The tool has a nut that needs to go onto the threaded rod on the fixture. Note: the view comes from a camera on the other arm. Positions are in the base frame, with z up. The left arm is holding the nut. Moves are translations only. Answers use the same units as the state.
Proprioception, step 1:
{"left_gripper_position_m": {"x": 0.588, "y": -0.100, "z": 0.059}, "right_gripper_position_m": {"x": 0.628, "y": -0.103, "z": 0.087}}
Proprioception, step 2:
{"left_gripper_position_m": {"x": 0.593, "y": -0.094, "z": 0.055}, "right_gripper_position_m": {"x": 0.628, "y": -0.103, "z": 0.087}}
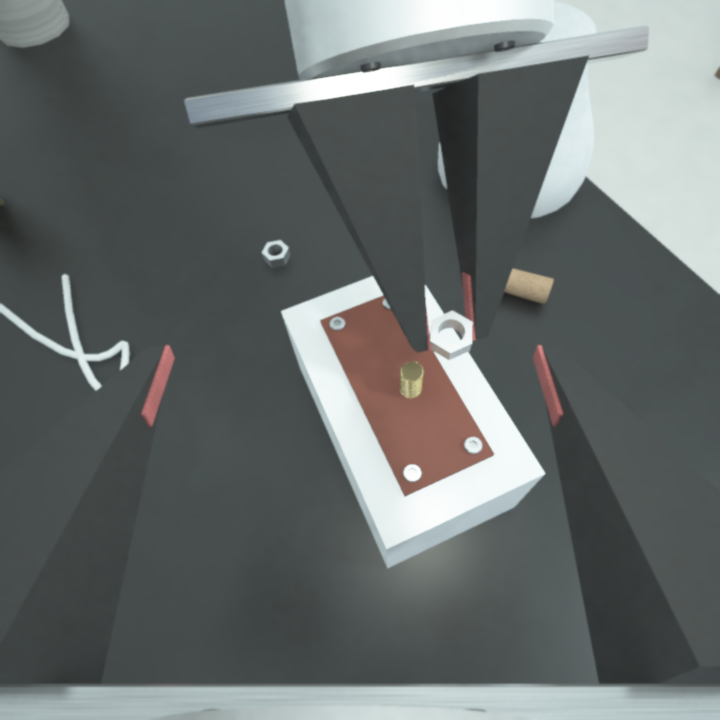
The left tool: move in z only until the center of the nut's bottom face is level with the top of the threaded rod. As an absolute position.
{"x": 0.593, "y": -0.094, "z": 0.045}
